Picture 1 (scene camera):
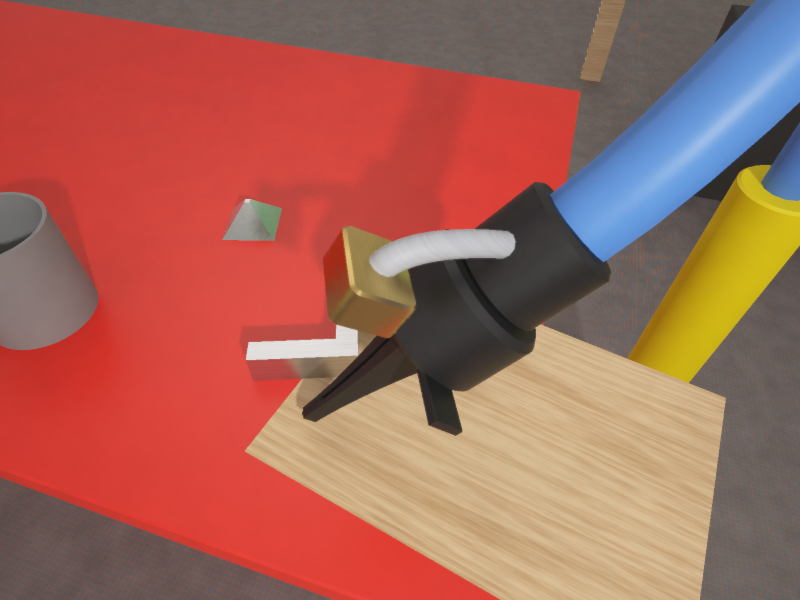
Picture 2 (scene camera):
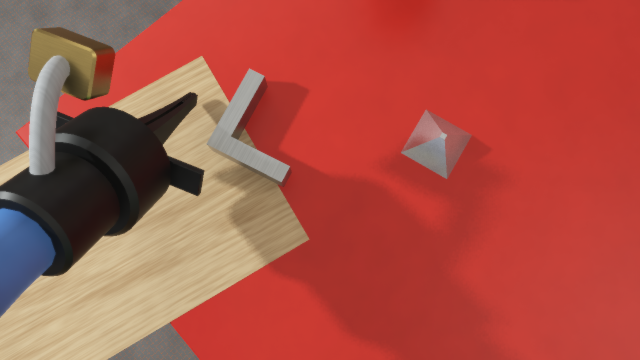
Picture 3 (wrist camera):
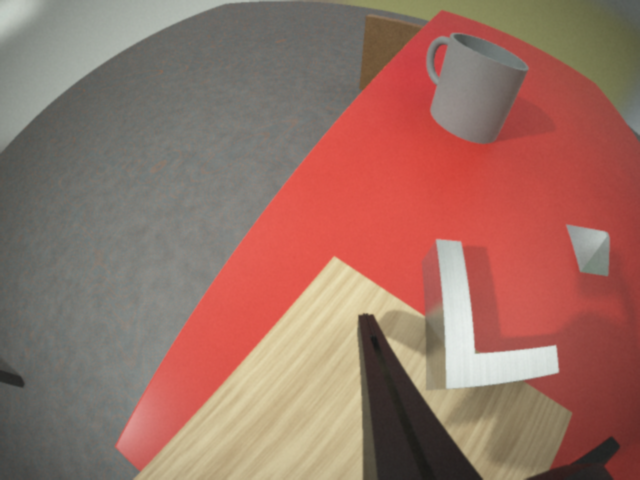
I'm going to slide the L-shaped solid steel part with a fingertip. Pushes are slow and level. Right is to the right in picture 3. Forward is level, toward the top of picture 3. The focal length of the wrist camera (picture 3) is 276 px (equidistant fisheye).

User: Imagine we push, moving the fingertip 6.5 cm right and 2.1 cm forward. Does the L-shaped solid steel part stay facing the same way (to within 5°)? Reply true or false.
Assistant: false
